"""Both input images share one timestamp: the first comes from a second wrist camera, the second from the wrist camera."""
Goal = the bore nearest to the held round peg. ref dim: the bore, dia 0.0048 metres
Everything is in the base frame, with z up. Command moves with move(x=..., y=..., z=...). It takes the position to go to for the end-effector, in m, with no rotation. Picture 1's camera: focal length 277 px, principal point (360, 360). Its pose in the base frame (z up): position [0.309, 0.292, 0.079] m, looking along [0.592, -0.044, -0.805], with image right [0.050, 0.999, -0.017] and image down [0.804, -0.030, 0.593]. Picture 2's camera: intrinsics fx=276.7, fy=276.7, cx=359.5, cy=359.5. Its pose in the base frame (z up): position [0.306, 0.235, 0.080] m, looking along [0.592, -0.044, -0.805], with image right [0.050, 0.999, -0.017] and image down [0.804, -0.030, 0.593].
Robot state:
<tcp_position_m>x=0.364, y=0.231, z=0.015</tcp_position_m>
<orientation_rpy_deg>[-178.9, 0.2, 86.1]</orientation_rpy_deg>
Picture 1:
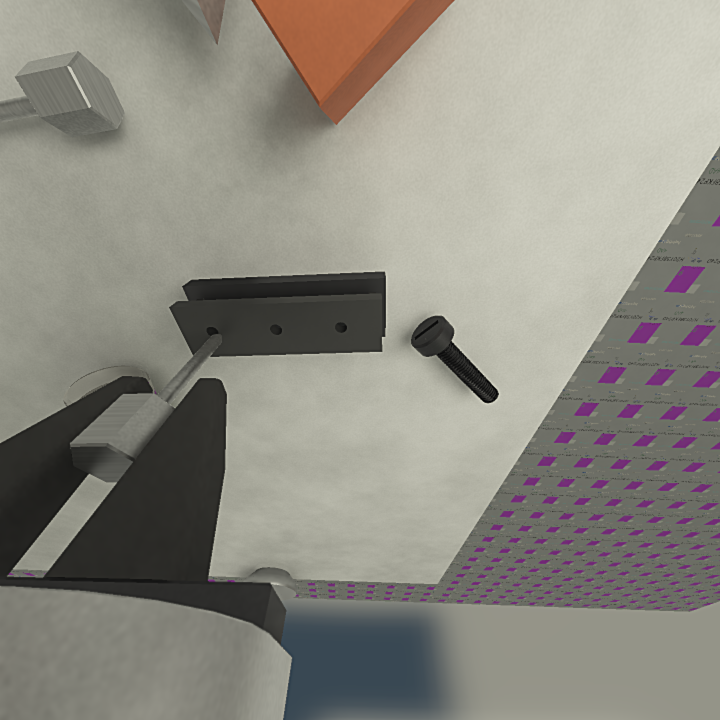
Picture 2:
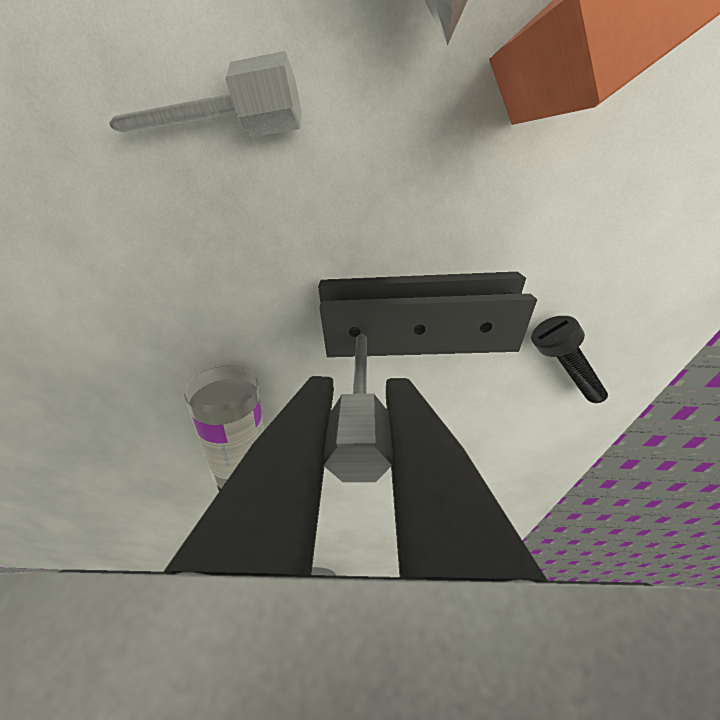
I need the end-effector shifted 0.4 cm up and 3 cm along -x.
move(x=0.334, y=0.231, z=0.019)
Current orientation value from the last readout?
[-178.9, 0.2, 86.1]
